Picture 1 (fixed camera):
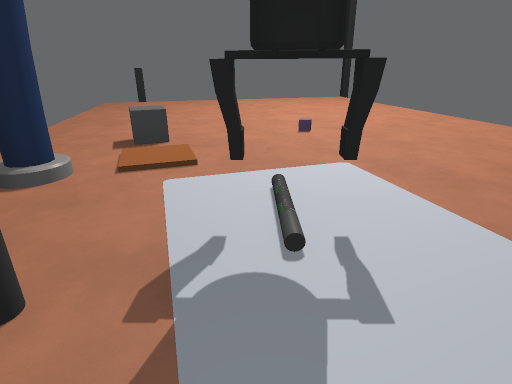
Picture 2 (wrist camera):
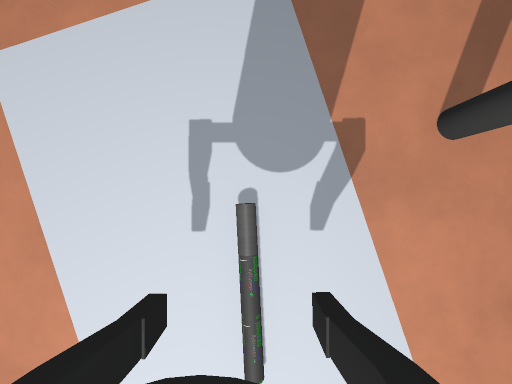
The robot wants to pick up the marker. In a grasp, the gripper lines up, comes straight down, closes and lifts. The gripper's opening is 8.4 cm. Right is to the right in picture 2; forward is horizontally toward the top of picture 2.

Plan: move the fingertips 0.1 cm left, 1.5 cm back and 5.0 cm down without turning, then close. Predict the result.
It's held firmly, and lifts cleanly.

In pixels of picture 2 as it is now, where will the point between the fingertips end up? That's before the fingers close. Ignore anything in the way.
(243, 294)

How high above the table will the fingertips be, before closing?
0.8 cm
